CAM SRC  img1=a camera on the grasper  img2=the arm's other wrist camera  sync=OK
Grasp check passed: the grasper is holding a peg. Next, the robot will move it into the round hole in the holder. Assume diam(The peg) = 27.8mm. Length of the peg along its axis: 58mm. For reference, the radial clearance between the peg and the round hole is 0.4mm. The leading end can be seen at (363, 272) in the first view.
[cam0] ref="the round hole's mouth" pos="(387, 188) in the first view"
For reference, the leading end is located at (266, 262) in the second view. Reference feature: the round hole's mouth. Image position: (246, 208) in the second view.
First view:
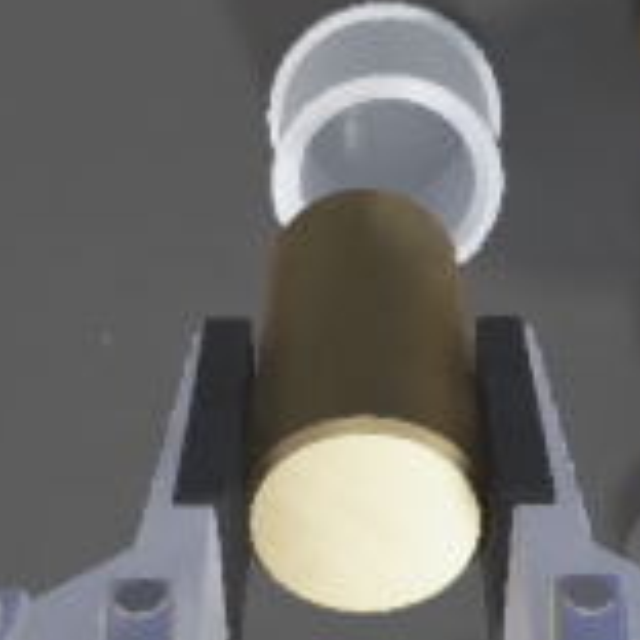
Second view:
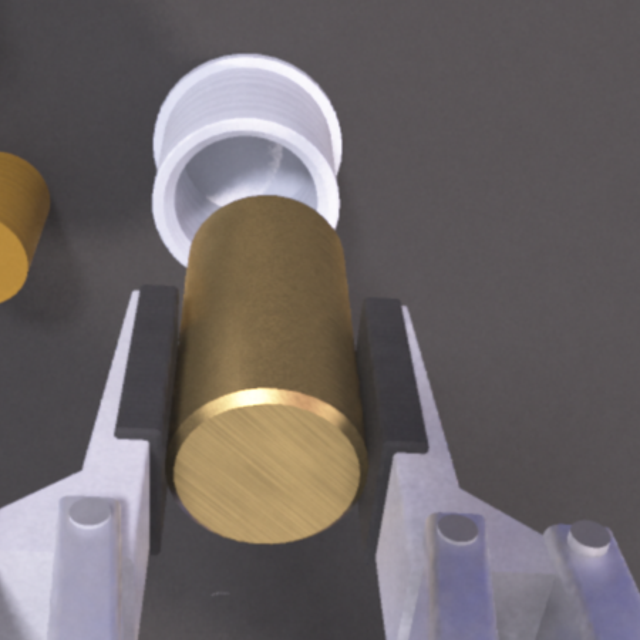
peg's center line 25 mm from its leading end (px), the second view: (266, 340)
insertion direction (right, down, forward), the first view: [-0.01, -0.59, 0.80]
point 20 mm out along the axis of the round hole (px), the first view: (389, 246)
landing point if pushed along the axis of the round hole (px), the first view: (363, 199)
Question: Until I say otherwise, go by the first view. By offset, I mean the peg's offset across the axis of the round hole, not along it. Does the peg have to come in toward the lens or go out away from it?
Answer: in
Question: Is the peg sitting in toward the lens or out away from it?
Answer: out
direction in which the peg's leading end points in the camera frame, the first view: [-0.01, -0.59, 0.80]
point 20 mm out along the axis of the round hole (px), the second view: (244, 259)
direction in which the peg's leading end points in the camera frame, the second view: [-0.01, -0.61, 0.80]
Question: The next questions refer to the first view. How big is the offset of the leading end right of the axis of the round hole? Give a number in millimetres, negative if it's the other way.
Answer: -4
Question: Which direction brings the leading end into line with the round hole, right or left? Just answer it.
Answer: right
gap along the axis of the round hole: 24 mm
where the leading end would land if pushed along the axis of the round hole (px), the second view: (266, 200)
